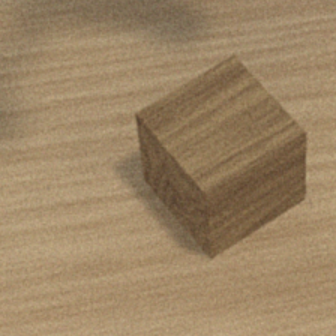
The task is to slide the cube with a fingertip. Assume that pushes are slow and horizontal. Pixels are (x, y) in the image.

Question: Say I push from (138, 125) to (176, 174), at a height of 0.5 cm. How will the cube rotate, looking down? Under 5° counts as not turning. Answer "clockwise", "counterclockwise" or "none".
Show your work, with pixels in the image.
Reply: In the image, it goes mostly down.
The center of mass is at (222, 157). Projected to the push's height, it's at (224, 184).
The push's line passes left of the center of mass.
Pushing down, left of the center of mass, turns it counterclockwise.
Answer: counterclockwise
